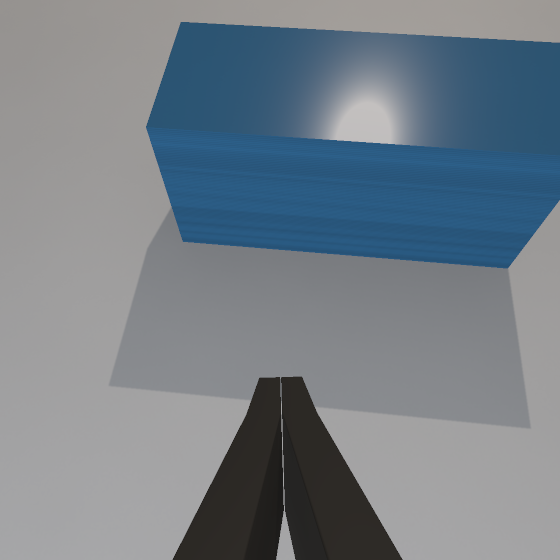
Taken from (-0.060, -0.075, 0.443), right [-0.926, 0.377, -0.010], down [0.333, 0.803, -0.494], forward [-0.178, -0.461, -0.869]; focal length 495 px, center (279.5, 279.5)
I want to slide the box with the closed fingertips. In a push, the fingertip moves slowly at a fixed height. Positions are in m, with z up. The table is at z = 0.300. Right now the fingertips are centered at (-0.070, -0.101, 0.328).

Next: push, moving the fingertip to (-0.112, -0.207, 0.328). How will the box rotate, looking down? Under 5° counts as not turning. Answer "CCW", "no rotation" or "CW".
CW

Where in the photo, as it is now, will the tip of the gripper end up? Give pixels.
(279, 86)

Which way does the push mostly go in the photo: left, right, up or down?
up

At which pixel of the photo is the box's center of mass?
(353, 151)

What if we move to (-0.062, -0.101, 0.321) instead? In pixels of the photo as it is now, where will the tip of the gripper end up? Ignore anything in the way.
(251, 440)
